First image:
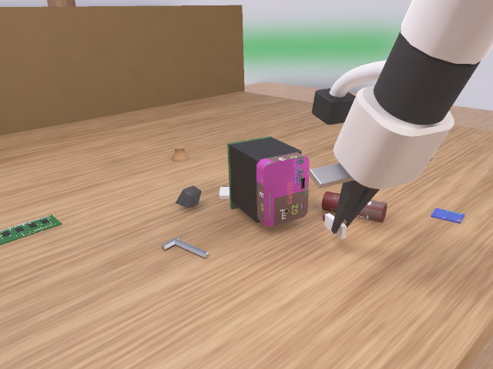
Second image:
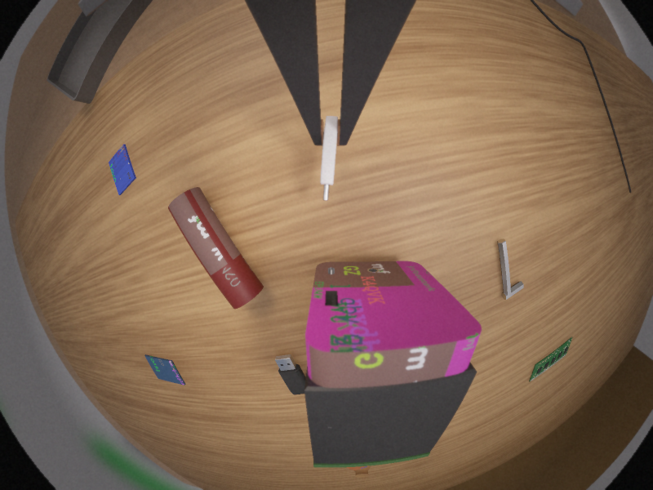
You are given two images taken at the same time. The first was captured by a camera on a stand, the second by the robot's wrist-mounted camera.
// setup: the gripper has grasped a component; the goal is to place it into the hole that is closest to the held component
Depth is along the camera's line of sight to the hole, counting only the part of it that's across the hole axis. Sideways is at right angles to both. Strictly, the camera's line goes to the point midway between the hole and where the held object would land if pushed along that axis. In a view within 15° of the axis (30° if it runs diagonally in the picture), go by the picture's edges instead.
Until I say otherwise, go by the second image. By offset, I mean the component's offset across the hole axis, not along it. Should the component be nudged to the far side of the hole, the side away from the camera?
Yes
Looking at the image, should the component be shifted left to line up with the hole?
No
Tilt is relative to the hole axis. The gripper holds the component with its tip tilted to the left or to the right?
The tip is tilted to the left.
